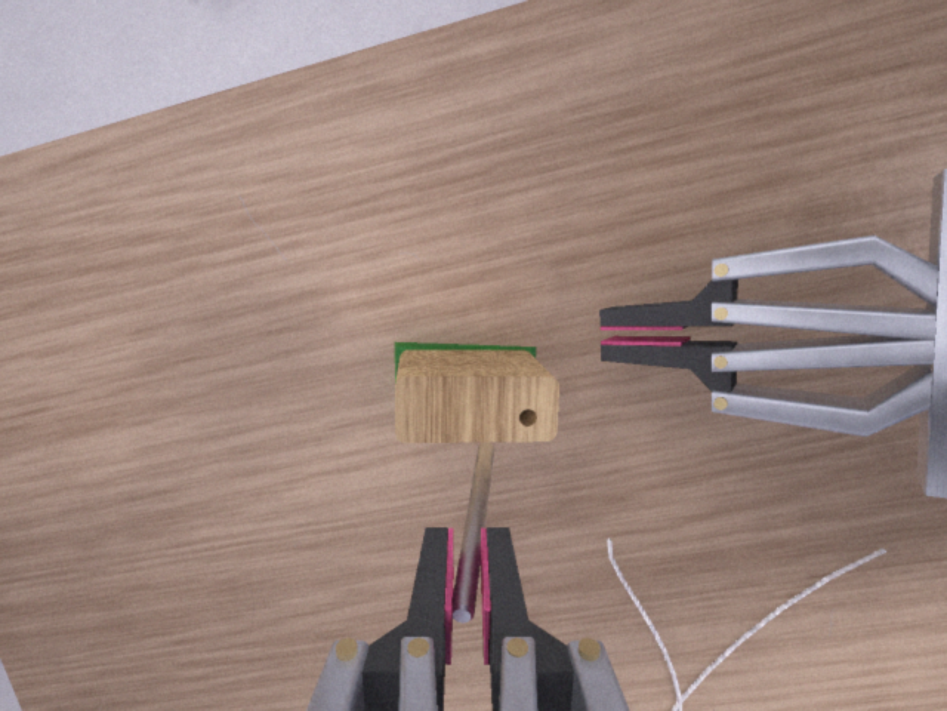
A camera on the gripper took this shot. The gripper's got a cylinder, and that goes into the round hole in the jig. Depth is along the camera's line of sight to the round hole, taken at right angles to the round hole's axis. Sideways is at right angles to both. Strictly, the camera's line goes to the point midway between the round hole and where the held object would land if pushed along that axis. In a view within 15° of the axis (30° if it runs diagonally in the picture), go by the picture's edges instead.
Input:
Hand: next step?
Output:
Tilt the cylinder's back end 16° right and 8° towards the camera, pivoting on its tip. Move the cylinder 19 mm right and 4 mm towards the camera. Then slide it straight in.
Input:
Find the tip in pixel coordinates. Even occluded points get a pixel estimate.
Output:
[486, 447]
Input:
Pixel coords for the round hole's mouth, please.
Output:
[527, 417]
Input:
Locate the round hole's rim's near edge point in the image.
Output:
[524, 410]
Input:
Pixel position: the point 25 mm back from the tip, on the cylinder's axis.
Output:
[480, 489]
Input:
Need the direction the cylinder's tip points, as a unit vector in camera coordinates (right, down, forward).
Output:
[0.12, -0.41, 0.90]
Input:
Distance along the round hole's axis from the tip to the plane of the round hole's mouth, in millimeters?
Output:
1 mm
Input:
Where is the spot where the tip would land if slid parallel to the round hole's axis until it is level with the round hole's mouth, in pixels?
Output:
[486, 446]
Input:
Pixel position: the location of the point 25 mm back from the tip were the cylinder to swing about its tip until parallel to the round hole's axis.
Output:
[495, 474]
